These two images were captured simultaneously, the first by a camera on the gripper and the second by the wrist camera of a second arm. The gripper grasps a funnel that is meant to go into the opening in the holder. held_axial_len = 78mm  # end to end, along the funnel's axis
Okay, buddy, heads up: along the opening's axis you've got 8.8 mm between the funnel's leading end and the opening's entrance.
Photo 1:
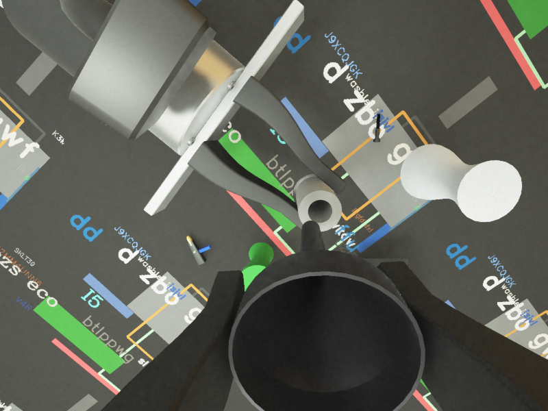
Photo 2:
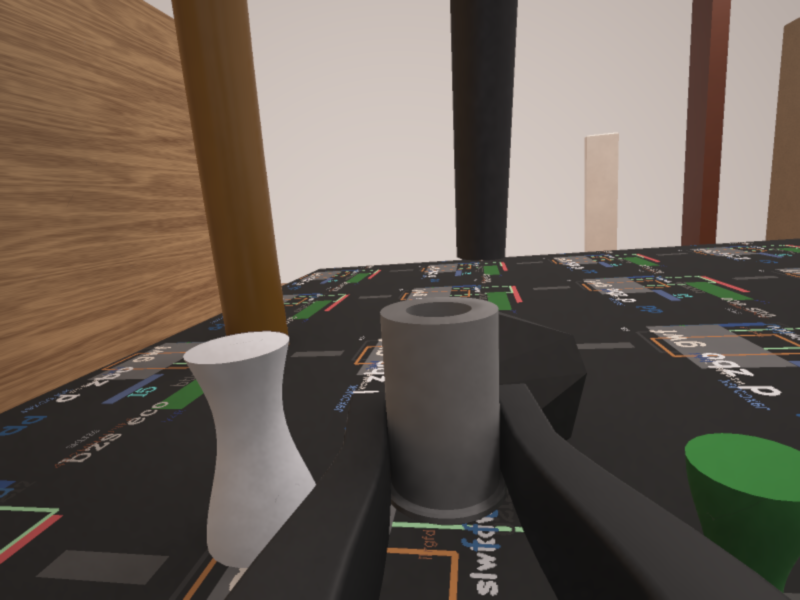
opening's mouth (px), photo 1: (320, 211)
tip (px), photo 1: (310, 229)
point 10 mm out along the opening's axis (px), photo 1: (322, 218)
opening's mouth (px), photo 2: (438, 308)
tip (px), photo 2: (480, 256)
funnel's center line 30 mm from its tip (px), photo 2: (483, 60)
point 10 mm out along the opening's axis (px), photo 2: (436, 251)
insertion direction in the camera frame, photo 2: [0.05, 0.98, 0.21]
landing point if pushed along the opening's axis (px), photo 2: (481, 307)
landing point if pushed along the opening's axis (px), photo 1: (309, 222)
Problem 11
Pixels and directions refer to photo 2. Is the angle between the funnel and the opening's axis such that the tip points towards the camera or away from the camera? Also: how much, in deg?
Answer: away, 3°
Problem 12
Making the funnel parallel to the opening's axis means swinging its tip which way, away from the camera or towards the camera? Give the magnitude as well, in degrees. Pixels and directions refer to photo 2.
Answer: towards, 3°
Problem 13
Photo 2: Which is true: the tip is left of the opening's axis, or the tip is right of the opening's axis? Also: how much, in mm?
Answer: right, 7.4 mm
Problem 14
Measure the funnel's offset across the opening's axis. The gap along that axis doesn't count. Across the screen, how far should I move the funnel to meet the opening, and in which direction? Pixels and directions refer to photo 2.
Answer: 7.4 mm to the left
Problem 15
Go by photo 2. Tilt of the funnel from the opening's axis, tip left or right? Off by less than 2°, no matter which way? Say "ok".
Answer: ok
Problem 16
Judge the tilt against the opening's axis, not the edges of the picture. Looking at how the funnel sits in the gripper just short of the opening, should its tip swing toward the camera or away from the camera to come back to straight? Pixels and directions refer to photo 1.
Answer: Its tip should swing 2° toward the camera.
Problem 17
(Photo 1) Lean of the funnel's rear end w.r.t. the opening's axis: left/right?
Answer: left
